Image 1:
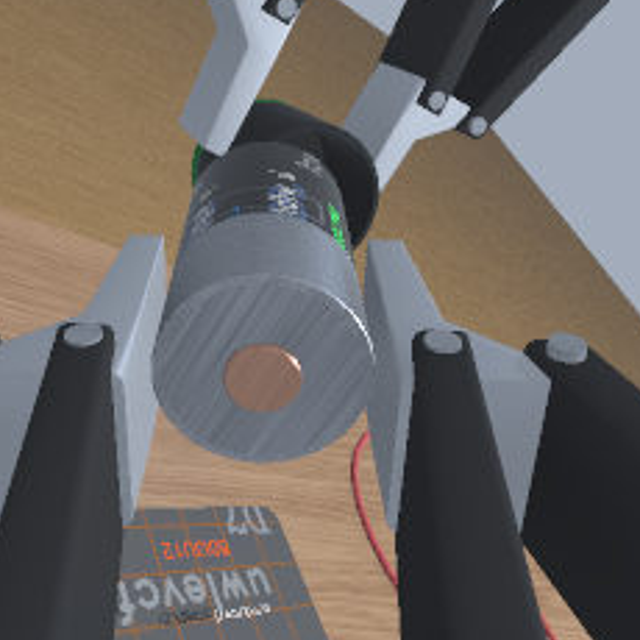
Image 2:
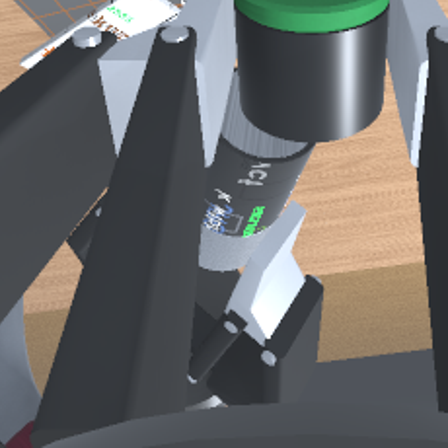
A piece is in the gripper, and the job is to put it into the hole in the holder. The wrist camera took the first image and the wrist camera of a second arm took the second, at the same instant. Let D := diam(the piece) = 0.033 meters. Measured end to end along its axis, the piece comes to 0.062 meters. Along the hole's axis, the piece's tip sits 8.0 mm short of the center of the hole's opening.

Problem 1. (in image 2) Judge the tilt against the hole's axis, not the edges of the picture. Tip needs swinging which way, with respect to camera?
Away from the camera.

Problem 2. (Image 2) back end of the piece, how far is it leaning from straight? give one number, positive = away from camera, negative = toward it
+16°

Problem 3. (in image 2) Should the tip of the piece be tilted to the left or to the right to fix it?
The tip should be tilted to the left.

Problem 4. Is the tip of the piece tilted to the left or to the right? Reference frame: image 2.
The tip is tilted to the right.

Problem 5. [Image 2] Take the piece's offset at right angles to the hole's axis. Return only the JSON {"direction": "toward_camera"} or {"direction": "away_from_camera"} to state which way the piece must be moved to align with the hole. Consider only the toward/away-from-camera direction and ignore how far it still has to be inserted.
{"direction": "toward_camera"}

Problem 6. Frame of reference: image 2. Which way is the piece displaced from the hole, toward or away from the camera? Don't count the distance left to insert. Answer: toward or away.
away

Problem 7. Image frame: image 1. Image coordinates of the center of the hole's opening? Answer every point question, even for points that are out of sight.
(309, 203)

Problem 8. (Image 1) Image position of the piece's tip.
(266, 214)

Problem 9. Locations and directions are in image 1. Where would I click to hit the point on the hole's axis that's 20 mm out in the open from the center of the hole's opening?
(349, 230)

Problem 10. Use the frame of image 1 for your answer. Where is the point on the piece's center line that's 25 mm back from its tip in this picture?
(265, 266)

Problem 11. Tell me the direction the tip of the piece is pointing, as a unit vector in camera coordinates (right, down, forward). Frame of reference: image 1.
[-0.01, -0.43, 0.90]

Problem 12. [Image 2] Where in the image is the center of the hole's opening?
(311, 97)

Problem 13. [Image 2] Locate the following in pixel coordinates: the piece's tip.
(265, 109)

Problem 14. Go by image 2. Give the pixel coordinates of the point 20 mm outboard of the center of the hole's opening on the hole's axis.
(311, 158)

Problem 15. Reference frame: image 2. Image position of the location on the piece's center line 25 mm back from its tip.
(245, 161)

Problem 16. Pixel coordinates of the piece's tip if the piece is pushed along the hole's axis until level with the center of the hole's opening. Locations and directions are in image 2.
(264, 84)

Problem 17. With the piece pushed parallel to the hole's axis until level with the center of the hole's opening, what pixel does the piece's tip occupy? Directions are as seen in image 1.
(253, 204)
